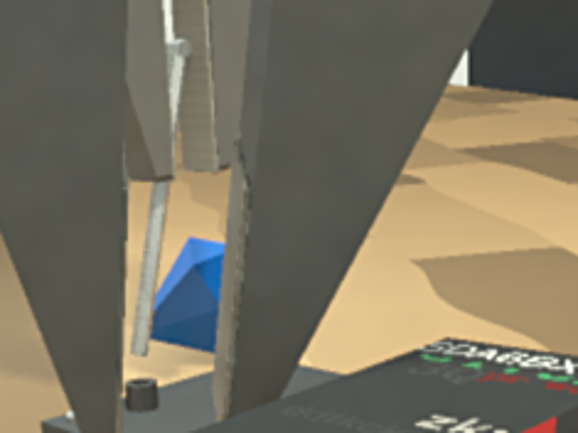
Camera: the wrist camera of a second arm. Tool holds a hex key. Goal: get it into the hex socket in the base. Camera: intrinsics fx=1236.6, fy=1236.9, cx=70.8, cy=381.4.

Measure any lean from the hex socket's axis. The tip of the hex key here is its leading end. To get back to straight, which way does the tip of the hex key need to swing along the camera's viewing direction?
Away from the camera
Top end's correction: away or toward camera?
toward
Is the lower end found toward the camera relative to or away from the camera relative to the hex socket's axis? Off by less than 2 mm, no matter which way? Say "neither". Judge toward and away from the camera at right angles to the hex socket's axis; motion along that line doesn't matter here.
neither
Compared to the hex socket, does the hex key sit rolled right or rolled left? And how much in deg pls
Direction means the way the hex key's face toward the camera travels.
Hard to tell from this view: probably between 53 degrees left and 10 degrees right. A closer look or another angle would help.
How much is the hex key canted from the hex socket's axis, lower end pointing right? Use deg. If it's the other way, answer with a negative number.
-12
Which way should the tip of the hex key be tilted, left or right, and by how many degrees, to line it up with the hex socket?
Right, 12 degrees
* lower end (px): (138, 355)
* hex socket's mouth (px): (140, 382)
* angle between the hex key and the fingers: 16 degrees
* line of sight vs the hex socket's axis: 74 degrees
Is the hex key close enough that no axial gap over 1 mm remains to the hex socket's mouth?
no
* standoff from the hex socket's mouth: 5.5 mm
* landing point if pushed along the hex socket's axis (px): (140, 382)
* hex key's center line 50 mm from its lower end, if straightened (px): (118, 98)
